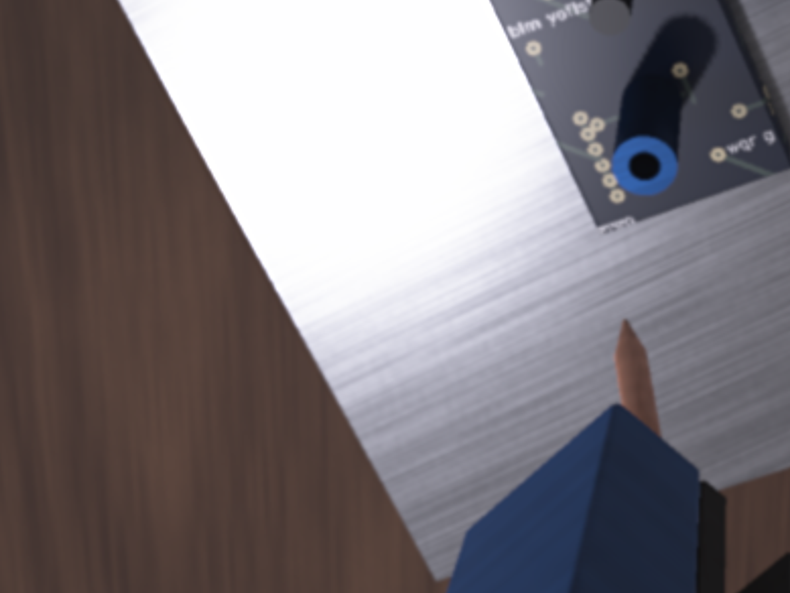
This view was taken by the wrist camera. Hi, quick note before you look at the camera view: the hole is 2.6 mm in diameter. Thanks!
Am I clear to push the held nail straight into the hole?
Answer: No. Swing the held nail's rear end 11 degrees left and 9 degrees closer to the camera, pivoting on its tip. Then slide it straight in.
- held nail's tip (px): [624, 320]
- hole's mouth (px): [644, 166]
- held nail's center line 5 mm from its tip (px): [633, 374]
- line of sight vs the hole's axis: 29 degrees
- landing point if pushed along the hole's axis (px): [642, 166]
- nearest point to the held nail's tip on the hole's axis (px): [627, 320]
